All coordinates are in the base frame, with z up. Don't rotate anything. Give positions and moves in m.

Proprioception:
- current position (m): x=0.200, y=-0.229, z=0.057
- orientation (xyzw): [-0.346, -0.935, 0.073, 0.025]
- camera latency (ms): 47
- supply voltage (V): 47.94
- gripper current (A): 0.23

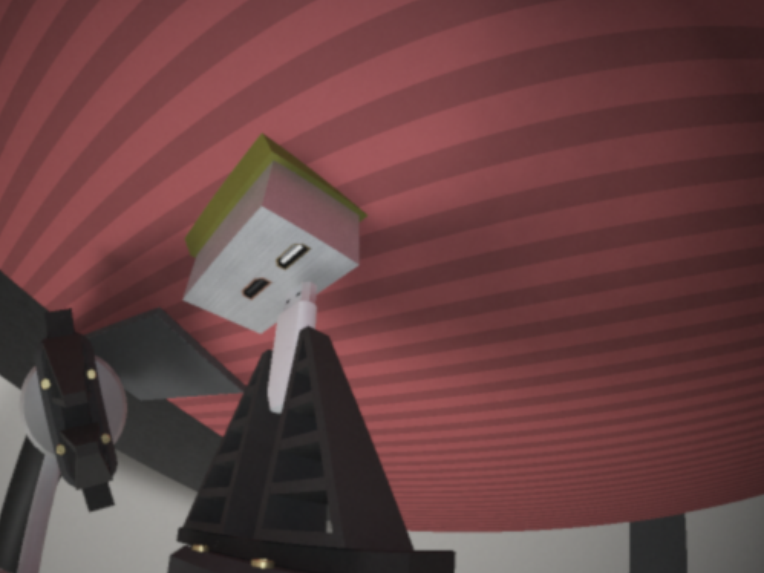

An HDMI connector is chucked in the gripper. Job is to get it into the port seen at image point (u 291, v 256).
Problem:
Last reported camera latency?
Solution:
47 ms
